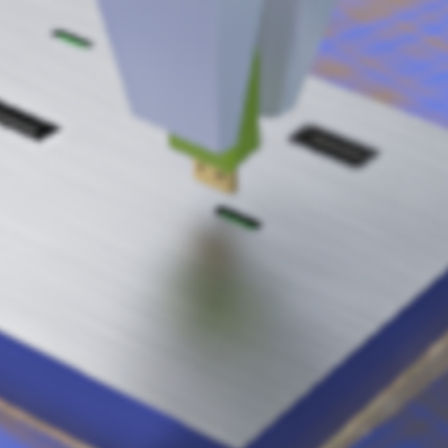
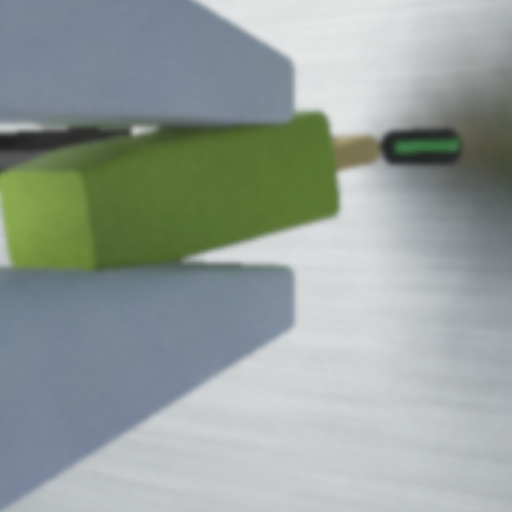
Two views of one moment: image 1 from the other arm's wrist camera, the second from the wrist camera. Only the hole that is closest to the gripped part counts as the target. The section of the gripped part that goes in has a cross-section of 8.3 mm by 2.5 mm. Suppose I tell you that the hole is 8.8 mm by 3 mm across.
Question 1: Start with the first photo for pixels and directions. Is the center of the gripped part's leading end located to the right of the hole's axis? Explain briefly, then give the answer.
Leading end at (215, 184), hole at (237, 217)
Gap along the axis ≈ 4.1 mm
Pushed straight in, it lands at (215, 206)
Its miss has a component of 22.8 px left
Scale that way ≈ 6.53 px/mm
Offset = 22.8 / 6.53 = 3.5 mm
So: no

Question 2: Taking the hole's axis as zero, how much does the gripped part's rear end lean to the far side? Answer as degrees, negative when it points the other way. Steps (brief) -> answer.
Leading end at (215, 184)
10 mm back along its center line: (213, 132)
If it were straight, that would be at (217, 129)
The difference has a component of 2.7 px to the near side
At about 3.59 px/mm, that's 2.7 / 3.59 = 0.8 mm
Its rear end leans asin(0.8 / 10) = 5° that way, so its leading end points to the far side
So: -5

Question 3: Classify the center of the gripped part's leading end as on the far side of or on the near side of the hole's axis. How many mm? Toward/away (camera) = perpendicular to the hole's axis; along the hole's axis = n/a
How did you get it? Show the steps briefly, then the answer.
The first photo: leading end at (215, 184), hole at (237, 217)
The second photo: leading end at (344, 149), hole at (420, 147)
Let g be the gap along the axis, d the offset away from the first photo's camera, and s the offset to the right in the first photo
s ≈ -3.5 mm
In the first photo it looks 5.0 mm out along the axis: 0.82 g + 0.57 d = 5.0
In the second photo it looks -0.5 mm across the axis (down is positive): -0.84 d - 0.54 s = -0.5
Solving: g = 4.1 mm, d = 2.8 mm
So: 2.8 mm to the far side

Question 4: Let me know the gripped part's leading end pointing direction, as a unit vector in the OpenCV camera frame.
[0.05, 0.81, 0.59]

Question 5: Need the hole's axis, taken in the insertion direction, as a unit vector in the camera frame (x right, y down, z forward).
[0.00, 0.85, 0.53]

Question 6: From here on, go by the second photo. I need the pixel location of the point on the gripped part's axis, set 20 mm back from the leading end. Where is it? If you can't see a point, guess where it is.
(157, 194)

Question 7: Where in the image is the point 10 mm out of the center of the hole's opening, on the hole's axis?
(332, 156)

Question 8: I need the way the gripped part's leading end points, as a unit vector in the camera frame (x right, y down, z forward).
[0.75, -0.19, 0.63]

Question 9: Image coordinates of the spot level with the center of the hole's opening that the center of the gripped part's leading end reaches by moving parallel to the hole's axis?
(379, 145)

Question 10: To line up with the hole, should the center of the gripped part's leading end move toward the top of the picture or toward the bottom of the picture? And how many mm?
0.5 mm down

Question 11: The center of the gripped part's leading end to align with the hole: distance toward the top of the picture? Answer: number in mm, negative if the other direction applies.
-0.5
